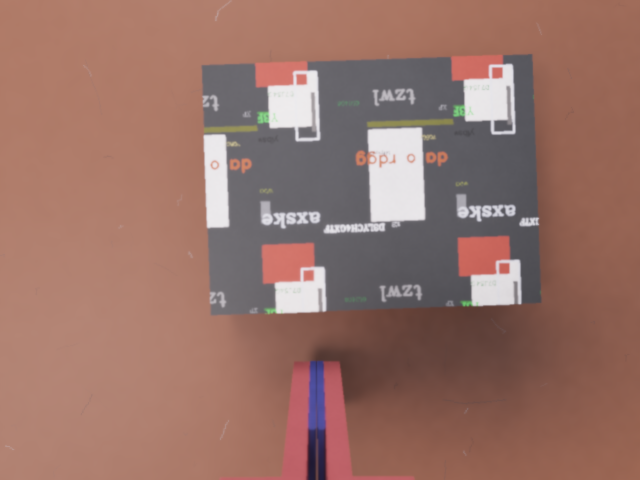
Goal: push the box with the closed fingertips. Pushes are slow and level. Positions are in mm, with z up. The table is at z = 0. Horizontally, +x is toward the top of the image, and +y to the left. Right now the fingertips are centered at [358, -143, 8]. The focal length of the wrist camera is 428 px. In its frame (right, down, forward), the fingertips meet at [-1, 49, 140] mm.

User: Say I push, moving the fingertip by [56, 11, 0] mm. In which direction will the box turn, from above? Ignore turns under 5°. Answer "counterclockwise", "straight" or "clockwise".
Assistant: clockwise
